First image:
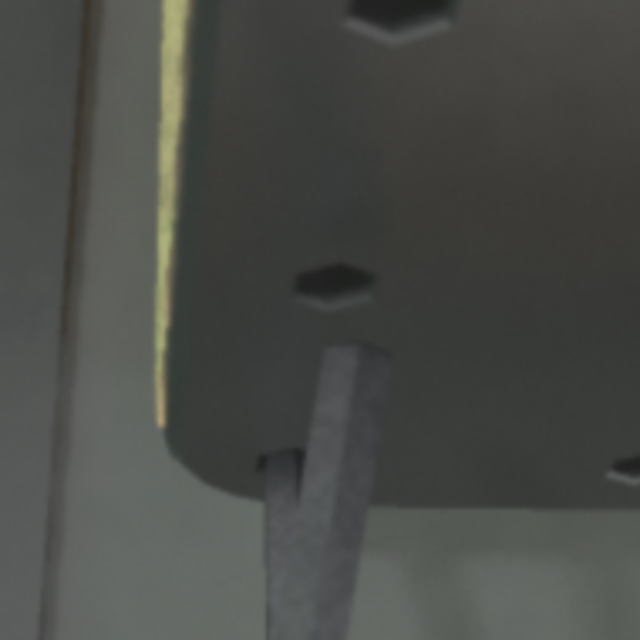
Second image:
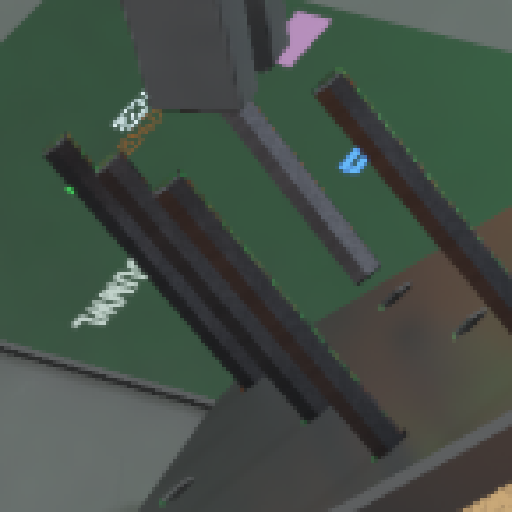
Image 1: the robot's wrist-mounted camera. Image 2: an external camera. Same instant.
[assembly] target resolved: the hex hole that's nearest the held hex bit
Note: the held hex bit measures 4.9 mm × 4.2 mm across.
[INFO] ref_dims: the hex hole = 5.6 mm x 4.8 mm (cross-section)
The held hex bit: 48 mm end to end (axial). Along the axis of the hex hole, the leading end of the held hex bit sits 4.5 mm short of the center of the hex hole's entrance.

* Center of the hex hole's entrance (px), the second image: (395, 295)
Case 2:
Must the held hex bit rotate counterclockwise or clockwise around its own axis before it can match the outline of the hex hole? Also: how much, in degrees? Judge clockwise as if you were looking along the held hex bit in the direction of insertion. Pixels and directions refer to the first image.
Clockwise, 5 deg
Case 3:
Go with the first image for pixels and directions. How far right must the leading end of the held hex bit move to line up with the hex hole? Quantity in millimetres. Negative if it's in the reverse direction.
-1
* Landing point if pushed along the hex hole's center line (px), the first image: (356, 288)
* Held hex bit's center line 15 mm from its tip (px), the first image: (320, 585)
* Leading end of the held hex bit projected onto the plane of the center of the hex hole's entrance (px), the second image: (391, 302)
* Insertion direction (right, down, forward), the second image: [0.62, 0.70, 0.36]
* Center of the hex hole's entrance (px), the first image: (334, 287)
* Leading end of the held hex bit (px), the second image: (369, 276)
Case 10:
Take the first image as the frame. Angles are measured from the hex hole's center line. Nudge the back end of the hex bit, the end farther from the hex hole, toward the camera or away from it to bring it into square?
Toward the camera
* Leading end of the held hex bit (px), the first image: (358, 354)
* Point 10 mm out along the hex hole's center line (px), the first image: (338, 434)
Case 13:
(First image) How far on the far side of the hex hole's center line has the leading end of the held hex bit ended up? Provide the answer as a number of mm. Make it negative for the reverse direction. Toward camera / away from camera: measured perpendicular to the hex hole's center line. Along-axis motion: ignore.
0
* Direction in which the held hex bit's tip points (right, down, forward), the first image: [0.17, -0.97, 0.19]
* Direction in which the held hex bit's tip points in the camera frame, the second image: [0.62, 0.77, 0.18]
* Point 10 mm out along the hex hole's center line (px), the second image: (348, 239)
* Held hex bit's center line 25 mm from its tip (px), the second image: (252, 126)
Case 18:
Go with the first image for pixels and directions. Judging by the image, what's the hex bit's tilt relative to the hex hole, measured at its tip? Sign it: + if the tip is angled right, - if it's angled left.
11°
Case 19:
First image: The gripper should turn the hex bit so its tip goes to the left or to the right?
So the tip goes to the left.
